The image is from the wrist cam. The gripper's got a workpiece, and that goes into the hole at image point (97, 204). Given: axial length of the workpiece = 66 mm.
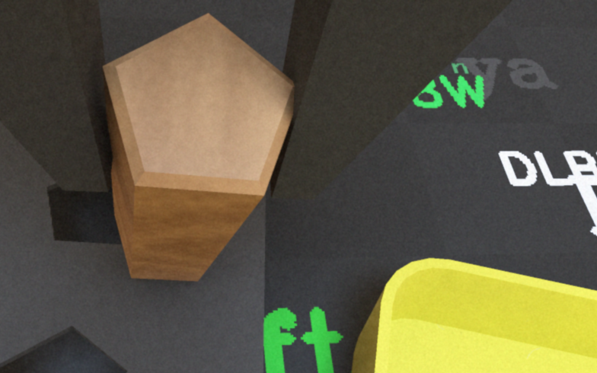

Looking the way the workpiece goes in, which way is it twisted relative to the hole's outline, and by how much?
Counterclockwise, 3°
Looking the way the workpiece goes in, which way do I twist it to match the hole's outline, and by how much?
Clockwise, 3°
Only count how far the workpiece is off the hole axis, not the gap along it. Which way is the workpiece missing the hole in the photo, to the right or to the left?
It's missing it to the right.
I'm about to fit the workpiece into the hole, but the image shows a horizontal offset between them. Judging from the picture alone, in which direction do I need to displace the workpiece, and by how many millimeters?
Left, 13.6 mm.
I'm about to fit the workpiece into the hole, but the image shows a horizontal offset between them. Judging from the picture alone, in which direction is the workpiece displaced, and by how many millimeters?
Right, 13.6 mm.
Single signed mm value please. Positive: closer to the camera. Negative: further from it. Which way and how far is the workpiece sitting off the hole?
14.7
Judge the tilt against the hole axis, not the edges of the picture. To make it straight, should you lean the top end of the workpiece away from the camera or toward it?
away
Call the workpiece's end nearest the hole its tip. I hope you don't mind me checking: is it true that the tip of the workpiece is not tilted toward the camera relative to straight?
Yes
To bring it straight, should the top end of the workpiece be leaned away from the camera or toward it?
Lean it 22 degrees away from the camera.
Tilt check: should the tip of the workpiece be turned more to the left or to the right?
right
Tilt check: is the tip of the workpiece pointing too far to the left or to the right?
left
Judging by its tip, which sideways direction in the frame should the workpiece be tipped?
Right
